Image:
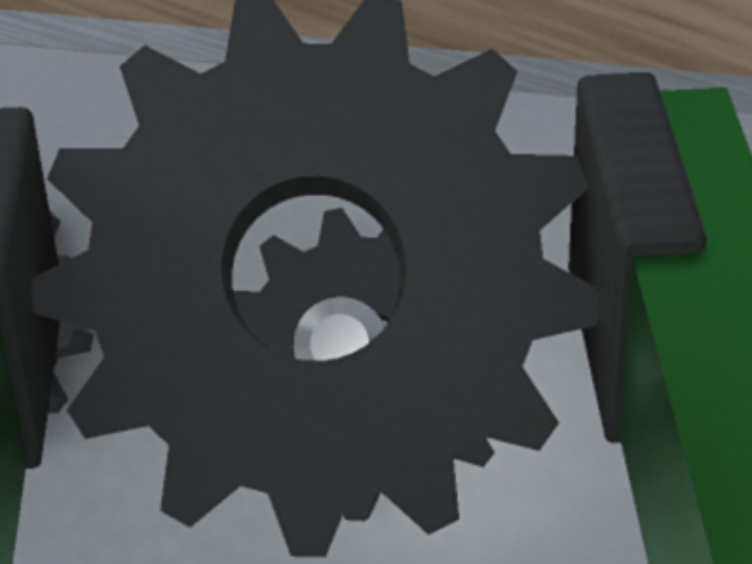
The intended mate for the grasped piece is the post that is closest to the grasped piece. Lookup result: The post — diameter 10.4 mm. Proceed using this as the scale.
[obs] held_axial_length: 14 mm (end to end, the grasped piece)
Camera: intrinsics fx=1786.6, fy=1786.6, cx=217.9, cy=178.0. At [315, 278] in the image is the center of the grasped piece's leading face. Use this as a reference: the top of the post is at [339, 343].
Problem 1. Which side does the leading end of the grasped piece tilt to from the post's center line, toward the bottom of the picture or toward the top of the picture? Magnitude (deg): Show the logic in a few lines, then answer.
Leading end at [315, 278]
10 mm back along its center line: [314, 270]
If it were straight, that would be at [304, 266]
The difference has a component of 4.8 px toward the bottom of the picture
At about 13.25 px/mm, that's 4.8 / 13.25 = 0.4 mm
Its rear end leans asin(0.4 / 10) = 2° that way, so its leading end points toward the top of the picture
Answer: Up, 2 deg
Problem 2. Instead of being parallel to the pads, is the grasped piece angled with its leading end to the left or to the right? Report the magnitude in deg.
0 deg
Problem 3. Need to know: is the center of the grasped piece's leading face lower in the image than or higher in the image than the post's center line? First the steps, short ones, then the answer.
Leading end at [315, 278], post at [339, 343]
Gap along the axis ≈ 52.0 mm
Pushed straight on, it lands at [356, 322]
Its miss has a component of 20.6 px toward the top of the picture
Scale that way ≈ 9.18 px/mm
Offset = 20.6 / 9.18 = 2.2 mm
Answer: Higher
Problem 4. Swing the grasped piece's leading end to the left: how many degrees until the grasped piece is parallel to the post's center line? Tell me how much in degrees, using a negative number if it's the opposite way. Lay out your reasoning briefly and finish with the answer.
Leading end at [315, 278]
10 mm back along its center line: [314, 270]
If it were straight, that would be at [304, 266]
The difference has a component of 9.4 px to the right
At about 13.26 px/mm, that's 9.4 / 13.26 = 0.7 mm
Its rear end leans asin(0.7 / 10) = 4° that way, so its leading end points to the left
Answer: -4
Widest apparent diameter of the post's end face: 58 px
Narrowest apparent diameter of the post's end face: 58 px
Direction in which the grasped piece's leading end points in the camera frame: [0.07, 0.11, 0.99]
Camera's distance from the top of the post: 19.6 cm
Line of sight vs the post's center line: 5 deg
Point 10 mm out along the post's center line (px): [332, 337]
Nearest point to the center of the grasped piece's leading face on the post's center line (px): [292, 306]
